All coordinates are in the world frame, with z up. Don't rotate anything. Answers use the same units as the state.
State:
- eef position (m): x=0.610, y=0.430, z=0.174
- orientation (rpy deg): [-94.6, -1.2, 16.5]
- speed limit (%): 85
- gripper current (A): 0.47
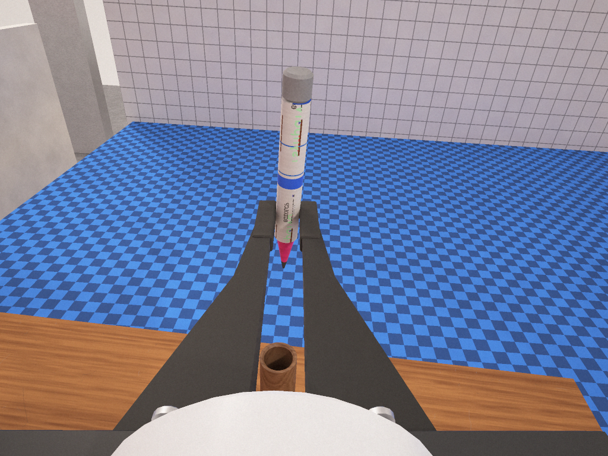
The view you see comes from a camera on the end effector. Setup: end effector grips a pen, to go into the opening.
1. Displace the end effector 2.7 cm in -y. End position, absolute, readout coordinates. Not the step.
x=0.610, y=0.403, z=0.174
